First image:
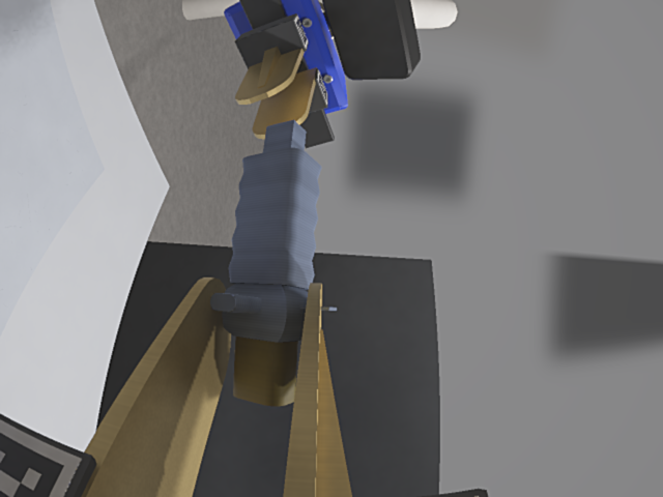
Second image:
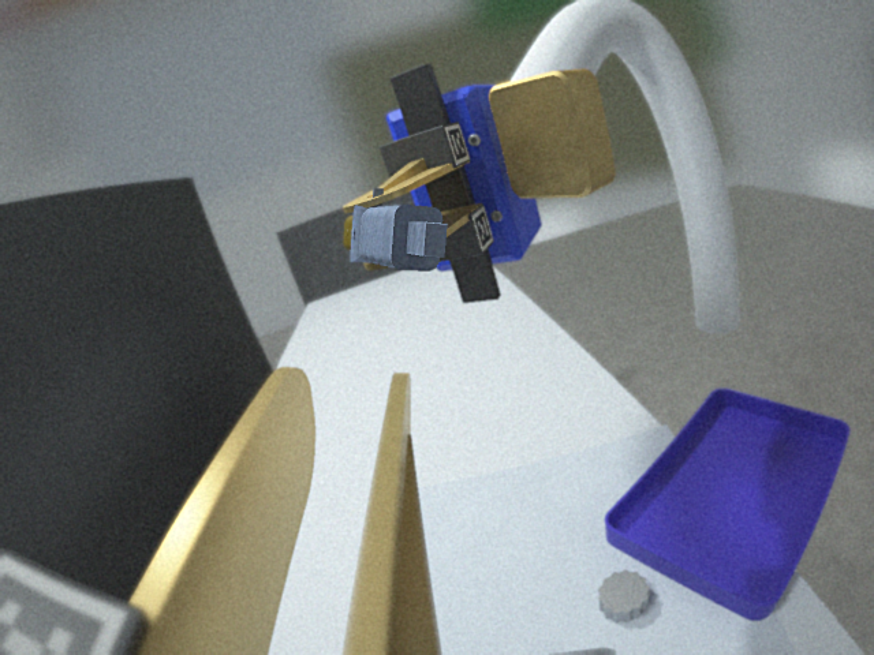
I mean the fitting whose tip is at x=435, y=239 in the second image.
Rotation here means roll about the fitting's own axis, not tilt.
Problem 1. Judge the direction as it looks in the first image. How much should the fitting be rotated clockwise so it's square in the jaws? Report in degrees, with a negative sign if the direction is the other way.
26
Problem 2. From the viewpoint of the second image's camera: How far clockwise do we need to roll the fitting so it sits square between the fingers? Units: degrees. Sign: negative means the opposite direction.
-26
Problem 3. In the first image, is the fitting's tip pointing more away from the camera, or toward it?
Away
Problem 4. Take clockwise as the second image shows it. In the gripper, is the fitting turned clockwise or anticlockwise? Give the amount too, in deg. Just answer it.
26° clockwise
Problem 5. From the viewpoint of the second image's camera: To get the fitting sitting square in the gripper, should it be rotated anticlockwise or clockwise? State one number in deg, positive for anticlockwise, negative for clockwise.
26
